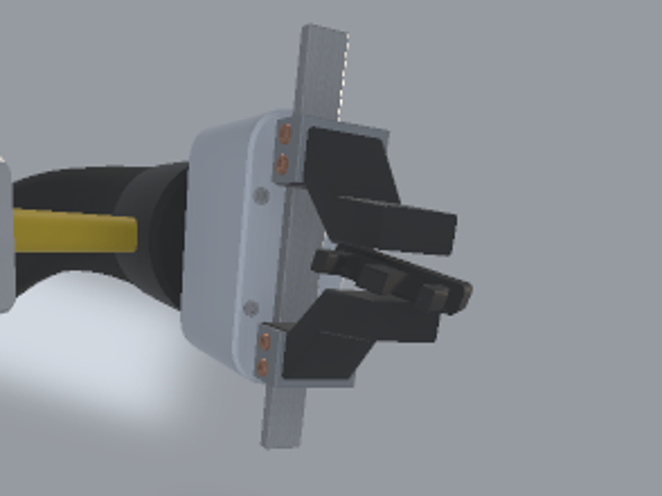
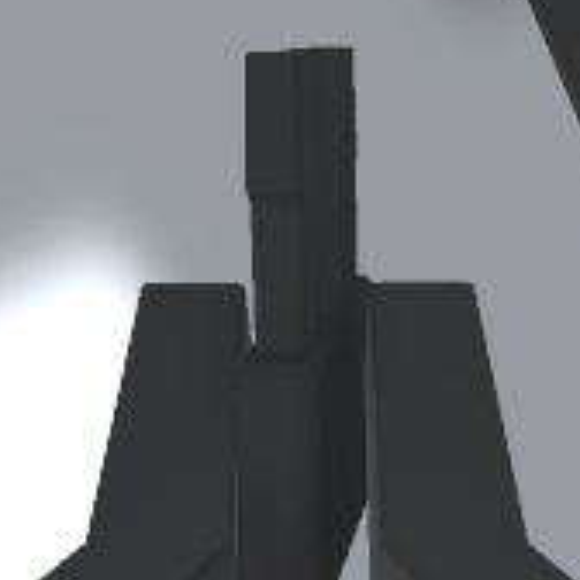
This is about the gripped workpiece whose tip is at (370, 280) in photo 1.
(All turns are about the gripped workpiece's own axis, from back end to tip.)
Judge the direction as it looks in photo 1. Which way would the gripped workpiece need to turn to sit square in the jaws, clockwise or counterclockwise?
counterclockwise
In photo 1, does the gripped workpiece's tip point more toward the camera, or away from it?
toward
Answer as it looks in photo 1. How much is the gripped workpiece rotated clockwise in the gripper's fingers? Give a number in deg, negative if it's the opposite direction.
12
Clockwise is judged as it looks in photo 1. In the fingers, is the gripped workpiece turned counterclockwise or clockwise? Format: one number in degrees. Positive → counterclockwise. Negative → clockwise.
-12
